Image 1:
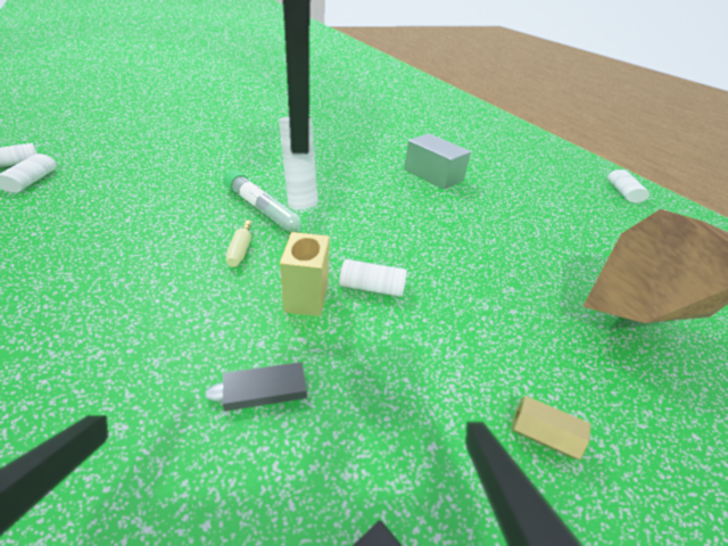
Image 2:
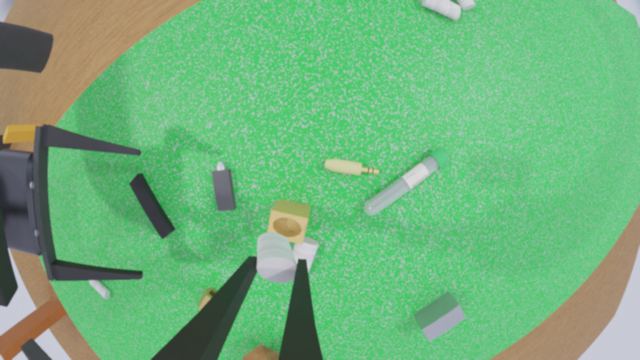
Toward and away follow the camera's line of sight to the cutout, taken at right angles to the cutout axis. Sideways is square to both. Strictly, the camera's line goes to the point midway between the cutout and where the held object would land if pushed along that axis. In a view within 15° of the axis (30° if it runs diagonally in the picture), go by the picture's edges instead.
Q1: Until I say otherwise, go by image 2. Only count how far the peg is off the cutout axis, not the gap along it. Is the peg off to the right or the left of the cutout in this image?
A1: The left
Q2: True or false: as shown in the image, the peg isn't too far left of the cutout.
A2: False
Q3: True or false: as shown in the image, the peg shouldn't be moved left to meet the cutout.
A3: True
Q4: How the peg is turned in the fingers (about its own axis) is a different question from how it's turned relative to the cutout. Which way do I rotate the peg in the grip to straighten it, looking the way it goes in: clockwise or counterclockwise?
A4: counterclockwise
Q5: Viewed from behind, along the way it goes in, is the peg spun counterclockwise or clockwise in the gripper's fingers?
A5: clockwise
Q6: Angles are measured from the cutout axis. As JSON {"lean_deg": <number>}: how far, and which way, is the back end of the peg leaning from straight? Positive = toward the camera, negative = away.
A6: {"lean_deg": 9}
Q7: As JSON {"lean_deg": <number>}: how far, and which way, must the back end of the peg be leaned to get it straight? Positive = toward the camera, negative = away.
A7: {"lean_deg": -9}
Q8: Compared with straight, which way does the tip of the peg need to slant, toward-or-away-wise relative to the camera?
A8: Toward the camera
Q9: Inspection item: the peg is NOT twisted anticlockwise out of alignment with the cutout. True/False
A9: True
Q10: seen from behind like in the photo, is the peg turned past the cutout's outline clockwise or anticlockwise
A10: clockwise
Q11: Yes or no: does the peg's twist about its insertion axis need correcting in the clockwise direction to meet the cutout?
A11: No
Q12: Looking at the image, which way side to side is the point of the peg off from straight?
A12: Left
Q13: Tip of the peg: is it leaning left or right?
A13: Left.
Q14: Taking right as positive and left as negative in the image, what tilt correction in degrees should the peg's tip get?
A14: 11°
